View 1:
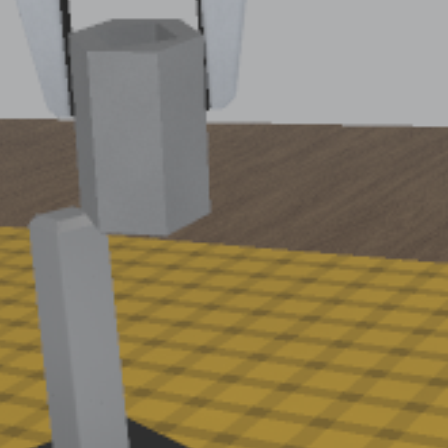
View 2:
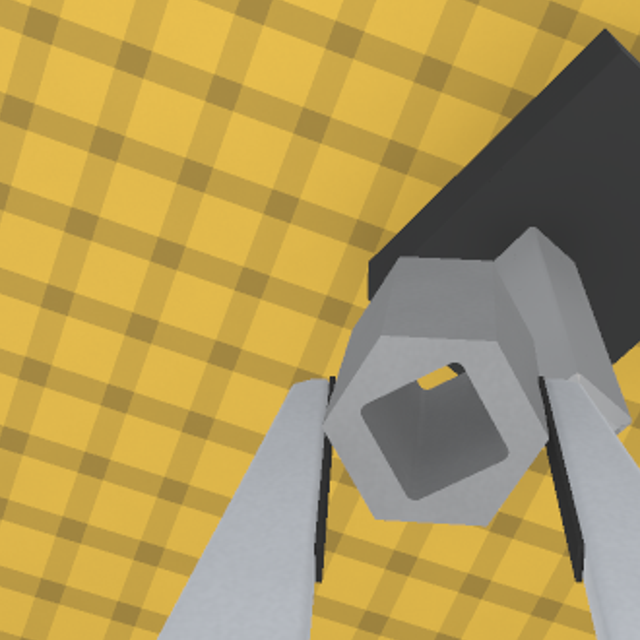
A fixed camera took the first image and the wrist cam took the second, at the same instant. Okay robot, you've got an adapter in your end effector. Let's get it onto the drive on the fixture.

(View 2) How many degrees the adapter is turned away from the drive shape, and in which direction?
18° clockwise

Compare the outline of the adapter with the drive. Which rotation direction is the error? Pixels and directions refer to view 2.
Clockwise

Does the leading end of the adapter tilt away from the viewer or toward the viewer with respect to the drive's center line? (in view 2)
Away

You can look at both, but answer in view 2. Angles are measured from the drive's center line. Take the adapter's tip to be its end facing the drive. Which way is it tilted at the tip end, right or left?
right

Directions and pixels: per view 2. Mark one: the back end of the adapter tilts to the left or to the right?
left

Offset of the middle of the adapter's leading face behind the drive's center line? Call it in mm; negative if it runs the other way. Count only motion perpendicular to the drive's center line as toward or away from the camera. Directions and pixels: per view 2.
-22.8

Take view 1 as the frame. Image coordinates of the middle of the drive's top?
[66, 213]

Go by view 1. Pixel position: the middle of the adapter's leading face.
[144, 211]

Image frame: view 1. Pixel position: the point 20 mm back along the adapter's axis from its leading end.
[139, 116]

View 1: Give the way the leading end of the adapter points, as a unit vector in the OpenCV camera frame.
[0.07, 0.96, 0.29]

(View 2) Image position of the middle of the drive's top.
[577, 429]

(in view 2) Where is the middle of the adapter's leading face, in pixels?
[442, 334]

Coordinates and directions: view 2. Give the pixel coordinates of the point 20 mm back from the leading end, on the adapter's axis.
[438, 382]

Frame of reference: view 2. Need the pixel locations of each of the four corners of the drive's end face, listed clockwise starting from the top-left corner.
[529, 430], [579, 386], [626, 427], [576, 470]

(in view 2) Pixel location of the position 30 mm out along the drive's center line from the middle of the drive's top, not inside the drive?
[612, 552]

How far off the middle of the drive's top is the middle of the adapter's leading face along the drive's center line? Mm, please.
4.6 mm

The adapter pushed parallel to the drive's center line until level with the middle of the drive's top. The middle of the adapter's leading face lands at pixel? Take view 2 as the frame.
[441, 319]

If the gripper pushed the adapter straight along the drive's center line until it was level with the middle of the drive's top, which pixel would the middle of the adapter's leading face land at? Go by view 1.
[146, 233]

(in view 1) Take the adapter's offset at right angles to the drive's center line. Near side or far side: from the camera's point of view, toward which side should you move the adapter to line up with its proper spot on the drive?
Far side

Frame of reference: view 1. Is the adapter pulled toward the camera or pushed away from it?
pulled

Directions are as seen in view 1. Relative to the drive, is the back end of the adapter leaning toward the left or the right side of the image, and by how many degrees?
Toward the right side, 2 degrees

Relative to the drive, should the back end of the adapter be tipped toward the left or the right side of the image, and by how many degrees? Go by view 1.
Toward the left side, 2 degrees
